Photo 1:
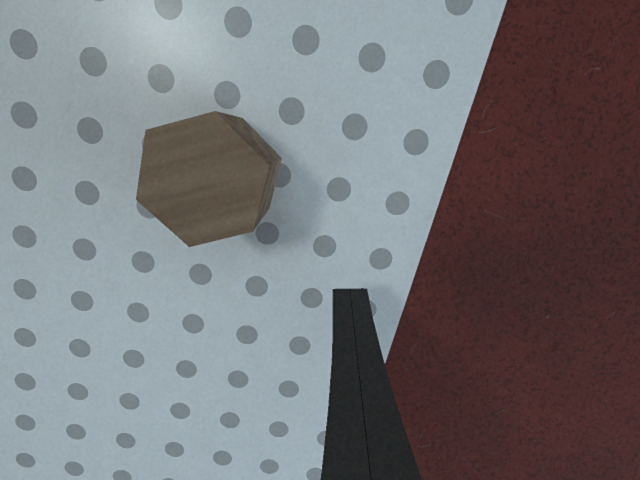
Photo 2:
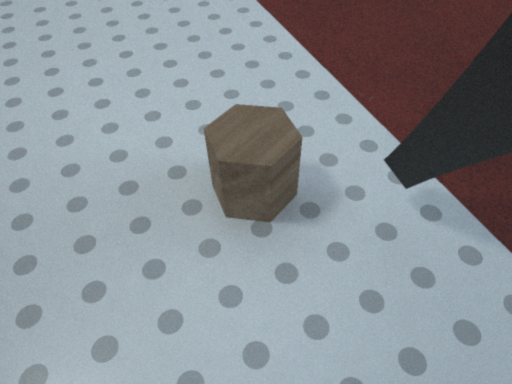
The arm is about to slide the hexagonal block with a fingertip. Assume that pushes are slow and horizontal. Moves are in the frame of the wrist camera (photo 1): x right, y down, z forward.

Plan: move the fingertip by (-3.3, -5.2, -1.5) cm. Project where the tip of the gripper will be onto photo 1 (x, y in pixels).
(254, 151)

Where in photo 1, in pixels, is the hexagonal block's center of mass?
(218, 176)

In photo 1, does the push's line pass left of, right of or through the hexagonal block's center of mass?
Right of it

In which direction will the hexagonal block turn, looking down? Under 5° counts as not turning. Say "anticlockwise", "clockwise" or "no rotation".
anticlockwise

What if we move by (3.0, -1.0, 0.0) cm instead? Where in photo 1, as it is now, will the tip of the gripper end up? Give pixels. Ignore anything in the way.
(428, 271)

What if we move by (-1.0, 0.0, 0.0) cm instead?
(323, 299)

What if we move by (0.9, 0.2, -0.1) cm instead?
(372, 304)

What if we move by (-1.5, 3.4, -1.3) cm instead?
(307, 403)
